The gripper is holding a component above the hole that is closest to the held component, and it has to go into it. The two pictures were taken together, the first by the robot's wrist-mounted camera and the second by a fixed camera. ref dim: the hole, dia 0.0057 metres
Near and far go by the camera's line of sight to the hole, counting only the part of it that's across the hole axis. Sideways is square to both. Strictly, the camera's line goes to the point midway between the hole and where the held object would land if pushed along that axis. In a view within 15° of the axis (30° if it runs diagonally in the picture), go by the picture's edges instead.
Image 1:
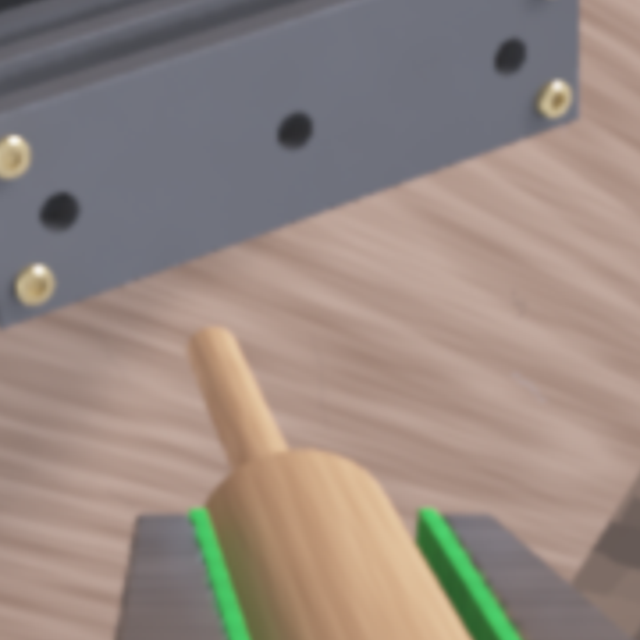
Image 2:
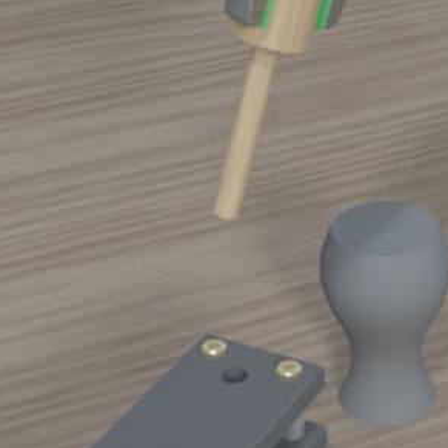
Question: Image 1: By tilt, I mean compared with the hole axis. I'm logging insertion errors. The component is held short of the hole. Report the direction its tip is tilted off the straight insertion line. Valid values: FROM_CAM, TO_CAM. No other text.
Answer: FROM_CAM

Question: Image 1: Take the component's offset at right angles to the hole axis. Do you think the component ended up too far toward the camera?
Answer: Yes

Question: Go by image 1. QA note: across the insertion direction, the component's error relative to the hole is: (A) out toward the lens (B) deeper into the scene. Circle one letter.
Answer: A

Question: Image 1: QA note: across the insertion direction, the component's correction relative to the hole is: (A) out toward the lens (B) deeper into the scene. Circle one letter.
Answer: B

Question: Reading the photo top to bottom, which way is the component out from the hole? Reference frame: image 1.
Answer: Toward the top

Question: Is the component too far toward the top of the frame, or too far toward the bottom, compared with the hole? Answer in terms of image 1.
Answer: Too far toward the top
